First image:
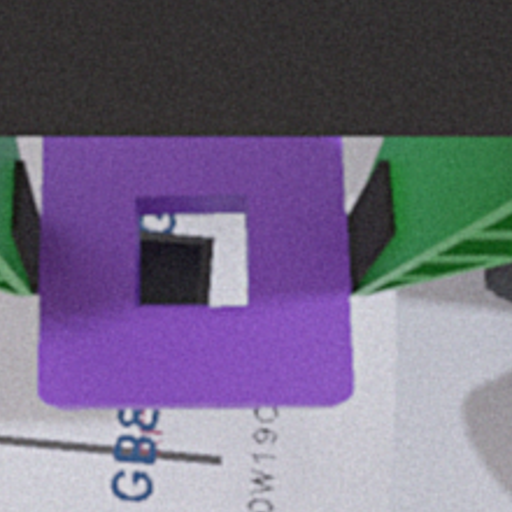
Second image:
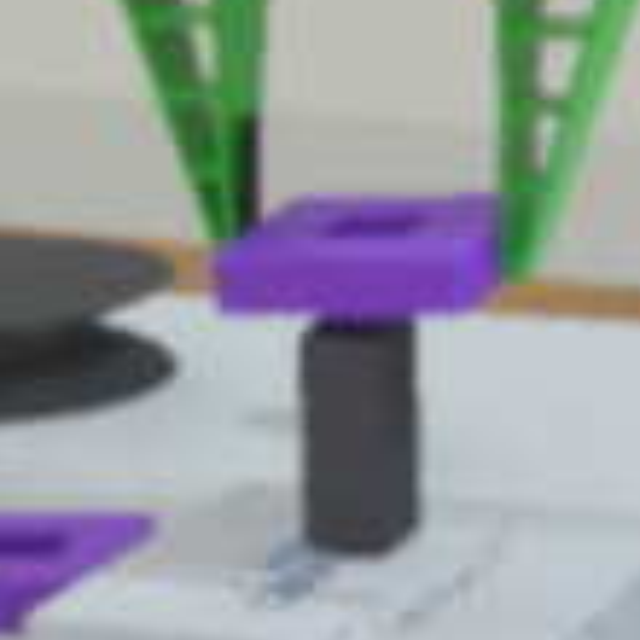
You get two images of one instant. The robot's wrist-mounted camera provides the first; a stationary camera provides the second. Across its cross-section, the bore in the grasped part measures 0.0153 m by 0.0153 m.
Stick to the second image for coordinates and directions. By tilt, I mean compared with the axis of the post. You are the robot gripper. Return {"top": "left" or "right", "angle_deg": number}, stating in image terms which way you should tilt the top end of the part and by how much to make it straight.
{"top": "right", "angle_deg": 4}
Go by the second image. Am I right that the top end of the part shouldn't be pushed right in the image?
No
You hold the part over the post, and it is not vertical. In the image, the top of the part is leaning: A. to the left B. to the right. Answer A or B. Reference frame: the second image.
A
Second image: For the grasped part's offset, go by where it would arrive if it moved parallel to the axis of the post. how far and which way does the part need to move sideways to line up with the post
3.7 mm left
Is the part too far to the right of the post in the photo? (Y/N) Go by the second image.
Y
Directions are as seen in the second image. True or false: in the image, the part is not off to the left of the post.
True
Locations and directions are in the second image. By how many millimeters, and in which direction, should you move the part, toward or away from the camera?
1.5 mm away from the camera
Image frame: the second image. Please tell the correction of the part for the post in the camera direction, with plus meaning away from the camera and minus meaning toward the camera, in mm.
+1.5 mm
